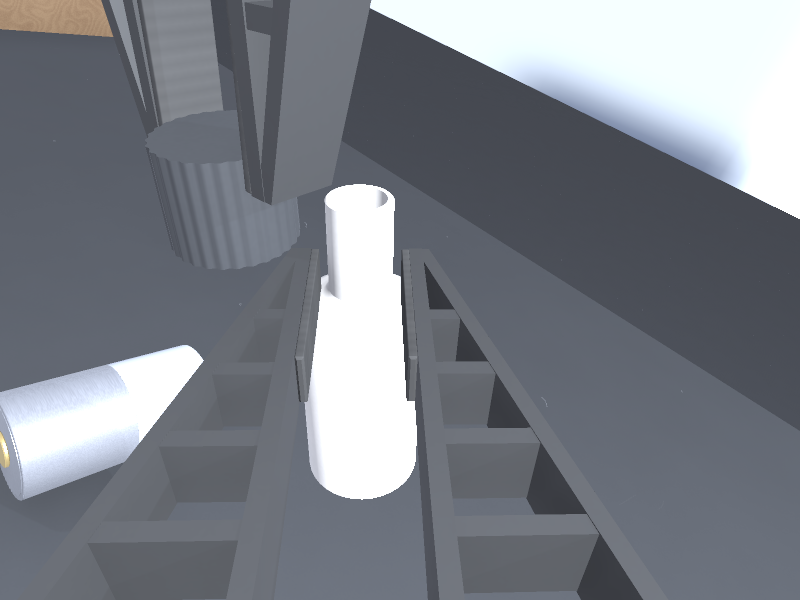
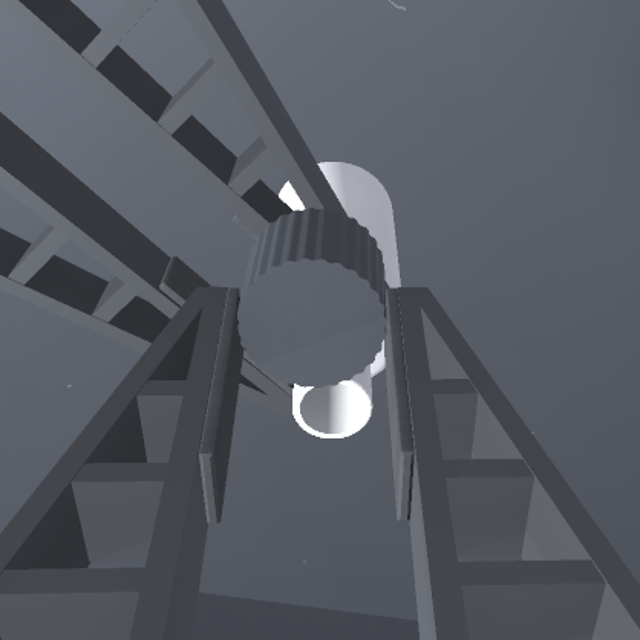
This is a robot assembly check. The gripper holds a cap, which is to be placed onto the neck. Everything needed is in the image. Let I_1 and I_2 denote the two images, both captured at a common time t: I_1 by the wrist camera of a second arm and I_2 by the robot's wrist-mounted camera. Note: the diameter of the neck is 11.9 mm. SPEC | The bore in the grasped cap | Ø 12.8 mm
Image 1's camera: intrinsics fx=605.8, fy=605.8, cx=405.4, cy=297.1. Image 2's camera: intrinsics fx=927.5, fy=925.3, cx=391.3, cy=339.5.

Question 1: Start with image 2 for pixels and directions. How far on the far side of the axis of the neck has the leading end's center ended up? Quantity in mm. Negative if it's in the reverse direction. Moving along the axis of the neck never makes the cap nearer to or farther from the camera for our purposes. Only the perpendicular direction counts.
-25.6
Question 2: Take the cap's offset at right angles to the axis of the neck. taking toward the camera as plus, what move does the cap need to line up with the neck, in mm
-25.6 mm
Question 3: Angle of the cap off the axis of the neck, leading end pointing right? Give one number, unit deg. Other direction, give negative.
+1
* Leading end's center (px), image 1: (236, 234)
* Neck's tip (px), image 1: (359, 198)
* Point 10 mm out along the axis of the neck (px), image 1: (358, 141)
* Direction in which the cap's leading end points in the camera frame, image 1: [-0.01, 0.80, 0.60]
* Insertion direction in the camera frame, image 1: [-0.03, 0.83, 0.56]
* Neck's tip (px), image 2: (332, 409)
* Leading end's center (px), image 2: (317, 270)
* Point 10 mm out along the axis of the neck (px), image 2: (332, 453)
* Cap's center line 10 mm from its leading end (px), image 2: (313, 307)
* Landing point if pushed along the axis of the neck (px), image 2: (317, 258)
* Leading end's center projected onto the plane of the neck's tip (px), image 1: (239, 254)
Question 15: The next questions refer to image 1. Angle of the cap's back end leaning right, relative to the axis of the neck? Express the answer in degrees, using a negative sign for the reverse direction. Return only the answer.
-1
